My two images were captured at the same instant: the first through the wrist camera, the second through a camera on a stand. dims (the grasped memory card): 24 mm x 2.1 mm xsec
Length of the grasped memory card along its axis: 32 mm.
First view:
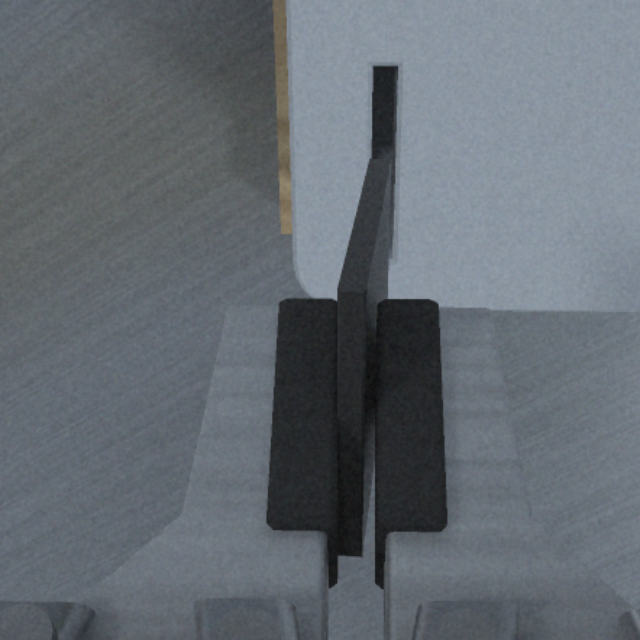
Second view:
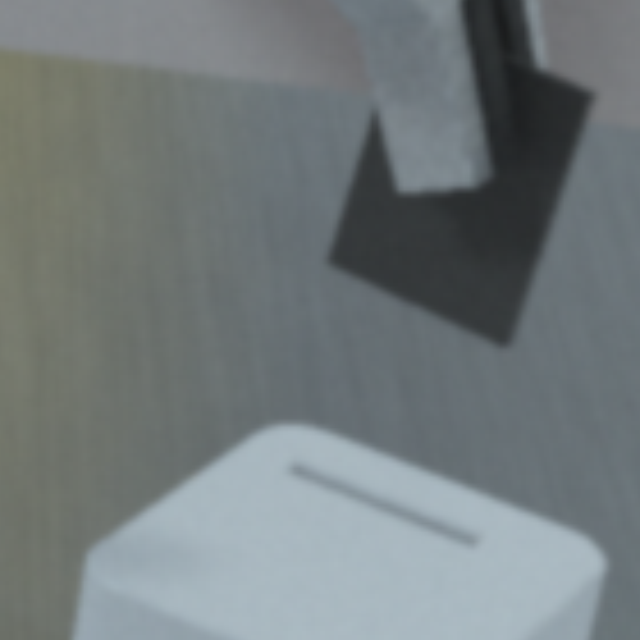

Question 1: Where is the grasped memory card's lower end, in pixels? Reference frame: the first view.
(378,272)
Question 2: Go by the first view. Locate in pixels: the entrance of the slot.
(383,169)
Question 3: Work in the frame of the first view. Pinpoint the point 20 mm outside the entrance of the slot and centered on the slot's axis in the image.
(386,241)
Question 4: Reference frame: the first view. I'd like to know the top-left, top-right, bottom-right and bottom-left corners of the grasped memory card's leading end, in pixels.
(369,157), (391,158), (385,376), (366,375)
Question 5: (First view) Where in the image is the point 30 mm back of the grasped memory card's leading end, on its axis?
(352,419)
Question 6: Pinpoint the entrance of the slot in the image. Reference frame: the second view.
(382,501)
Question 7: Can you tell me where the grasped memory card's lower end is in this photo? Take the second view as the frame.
(418,304)
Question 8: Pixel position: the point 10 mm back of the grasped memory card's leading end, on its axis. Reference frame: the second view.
(443,227)
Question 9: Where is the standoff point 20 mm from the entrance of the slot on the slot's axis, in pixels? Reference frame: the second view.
(412,352)
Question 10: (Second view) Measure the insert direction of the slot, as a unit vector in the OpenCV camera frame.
[-0.16, 0.87, 0.47]
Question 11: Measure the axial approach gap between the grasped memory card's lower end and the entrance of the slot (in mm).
26 mm
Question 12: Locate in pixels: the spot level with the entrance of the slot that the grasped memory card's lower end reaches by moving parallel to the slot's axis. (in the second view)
(379,496)
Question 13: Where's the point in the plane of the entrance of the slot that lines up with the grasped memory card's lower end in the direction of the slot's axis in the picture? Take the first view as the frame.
(376,175)
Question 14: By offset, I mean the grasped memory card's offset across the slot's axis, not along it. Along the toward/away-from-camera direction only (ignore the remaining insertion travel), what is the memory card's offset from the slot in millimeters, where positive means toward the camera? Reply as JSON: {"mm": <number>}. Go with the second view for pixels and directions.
{"mm": -1}
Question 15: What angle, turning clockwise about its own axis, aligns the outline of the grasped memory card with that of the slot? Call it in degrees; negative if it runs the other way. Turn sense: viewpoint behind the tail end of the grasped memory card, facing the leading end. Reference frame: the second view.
0
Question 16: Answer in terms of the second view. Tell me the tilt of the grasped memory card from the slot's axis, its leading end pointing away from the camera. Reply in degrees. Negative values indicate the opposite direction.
-2
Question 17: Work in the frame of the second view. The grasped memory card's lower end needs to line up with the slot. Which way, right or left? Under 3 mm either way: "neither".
neither
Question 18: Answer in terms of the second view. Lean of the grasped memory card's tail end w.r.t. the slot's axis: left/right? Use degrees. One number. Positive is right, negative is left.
+6
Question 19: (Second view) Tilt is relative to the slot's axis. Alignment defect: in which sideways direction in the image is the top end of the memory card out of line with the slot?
Right
